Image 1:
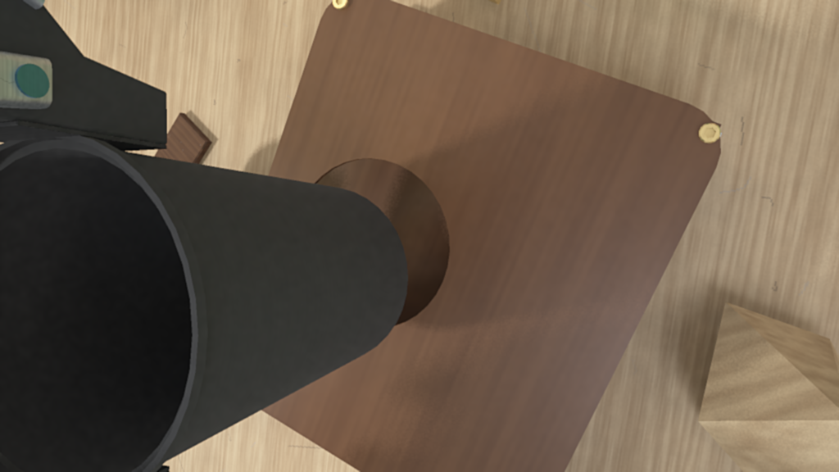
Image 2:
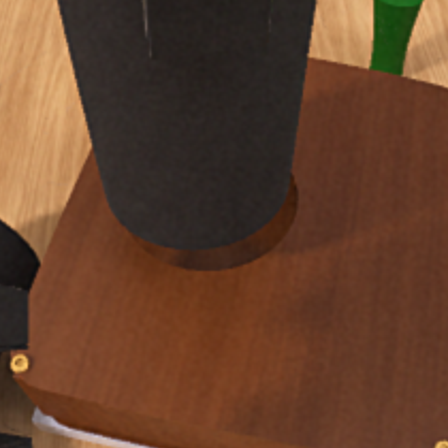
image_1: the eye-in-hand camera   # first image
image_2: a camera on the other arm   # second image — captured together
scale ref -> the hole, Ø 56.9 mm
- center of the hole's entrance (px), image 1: [367, 244]
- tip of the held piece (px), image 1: [326, 274]
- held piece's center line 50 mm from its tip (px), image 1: [215, 292]
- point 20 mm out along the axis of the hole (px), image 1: [339, 250]
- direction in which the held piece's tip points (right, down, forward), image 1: [0.35, -0.02, 0.94]
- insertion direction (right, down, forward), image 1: [0.34, -0.07, 0.94]
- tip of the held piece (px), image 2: [196, 174]
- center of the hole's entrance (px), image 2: [208, 194]
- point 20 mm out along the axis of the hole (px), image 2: [208, 153]
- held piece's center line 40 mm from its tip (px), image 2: [190, 64]
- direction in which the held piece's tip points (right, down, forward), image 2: [-0.07, 0.49, 0.87]
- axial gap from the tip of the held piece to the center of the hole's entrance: 20 mm
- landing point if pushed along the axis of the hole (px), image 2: [198, 215]
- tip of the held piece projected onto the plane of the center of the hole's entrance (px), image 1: [355, 266]
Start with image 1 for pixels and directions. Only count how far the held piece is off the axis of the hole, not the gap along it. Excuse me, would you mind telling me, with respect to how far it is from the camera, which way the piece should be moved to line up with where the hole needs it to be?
Nearer the camera
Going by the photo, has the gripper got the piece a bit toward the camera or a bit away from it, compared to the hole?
A bit away from the camera, 6 mm.
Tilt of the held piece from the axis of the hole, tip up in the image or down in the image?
down
